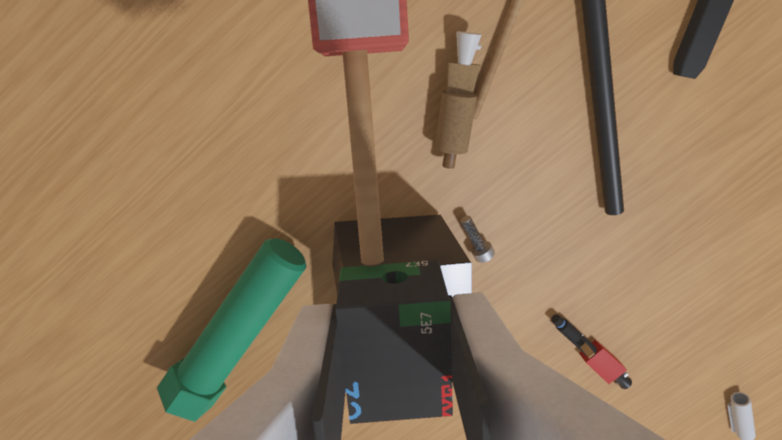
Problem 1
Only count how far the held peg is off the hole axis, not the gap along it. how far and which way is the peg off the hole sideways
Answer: 4 mm left
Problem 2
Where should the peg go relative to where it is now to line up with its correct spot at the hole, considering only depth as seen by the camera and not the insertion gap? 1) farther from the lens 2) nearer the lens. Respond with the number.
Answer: 2
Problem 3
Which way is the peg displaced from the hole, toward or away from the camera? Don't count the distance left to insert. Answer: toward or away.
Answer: away
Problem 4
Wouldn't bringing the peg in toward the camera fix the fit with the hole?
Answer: Yes
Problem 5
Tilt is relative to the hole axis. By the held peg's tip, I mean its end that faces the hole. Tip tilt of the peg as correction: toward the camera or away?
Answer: As correction, the tip should be tilted 7.2° away from the camera.
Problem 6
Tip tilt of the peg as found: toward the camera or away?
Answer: As found, the tip is tilted 7.2° toward the camera.
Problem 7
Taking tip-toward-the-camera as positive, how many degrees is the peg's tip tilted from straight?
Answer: 7.2 degrees
